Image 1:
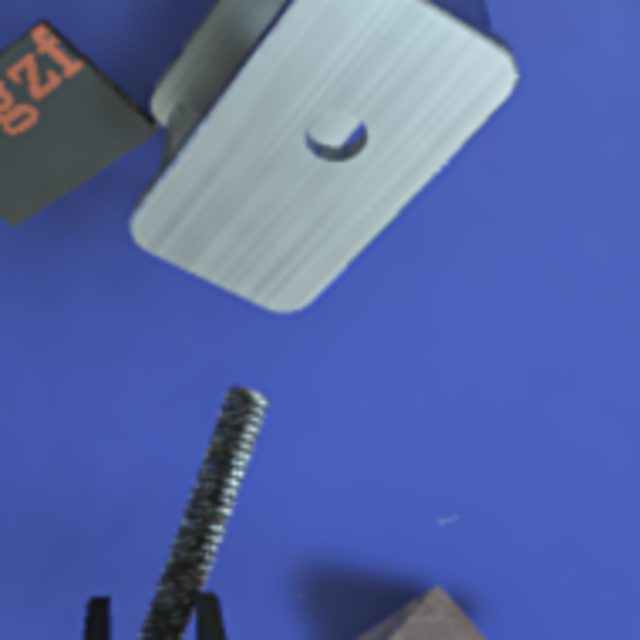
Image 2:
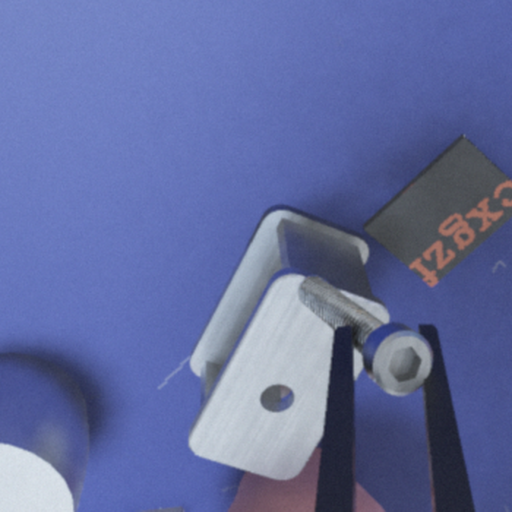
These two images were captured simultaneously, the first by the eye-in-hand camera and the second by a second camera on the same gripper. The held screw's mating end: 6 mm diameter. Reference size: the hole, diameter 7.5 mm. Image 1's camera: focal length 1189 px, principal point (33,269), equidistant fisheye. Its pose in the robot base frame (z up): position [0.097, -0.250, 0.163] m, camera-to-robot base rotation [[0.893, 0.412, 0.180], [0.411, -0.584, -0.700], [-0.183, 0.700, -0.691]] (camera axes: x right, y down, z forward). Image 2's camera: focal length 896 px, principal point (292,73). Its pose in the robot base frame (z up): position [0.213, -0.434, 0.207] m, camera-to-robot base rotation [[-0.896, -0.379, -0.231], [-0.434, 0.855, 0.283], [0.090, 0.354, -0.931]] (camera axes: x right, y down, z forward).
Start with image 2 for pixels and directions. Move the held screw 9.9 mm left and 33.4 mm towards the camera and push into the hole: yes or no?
No. That move goes the wrong way. Swing the held screw's tail end 14° left and 18° away from the camera, pivoting on its tip. Move the held screw 9.9 mm left and 33.4 mm away from the camera. Then guide it straight in.
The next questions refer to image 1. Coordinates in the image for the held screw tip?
(248,395)
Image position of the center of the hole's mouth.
(336,136)
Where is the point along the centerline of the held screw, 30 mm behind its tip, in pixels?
(170,614)
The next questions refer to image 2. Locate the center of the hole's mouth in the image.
(277,398)
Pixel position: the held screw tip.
(312,290)
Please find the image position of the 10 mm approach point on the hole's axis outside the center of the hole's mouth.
(281,432)
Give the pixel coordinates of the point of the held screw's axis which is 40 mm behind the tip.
(398,359)
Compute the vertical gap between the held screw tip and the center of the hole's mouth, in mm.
11.3 mm
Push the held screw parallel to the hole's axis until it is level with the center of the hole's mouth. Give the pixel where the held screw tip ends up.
(305,257)
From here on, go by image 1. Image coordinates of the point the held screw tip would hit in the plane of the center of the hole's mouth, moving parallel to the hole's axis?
(253,331)
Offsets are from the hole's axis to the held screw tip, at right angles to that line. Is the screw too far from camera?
Yes
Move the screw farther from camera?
No
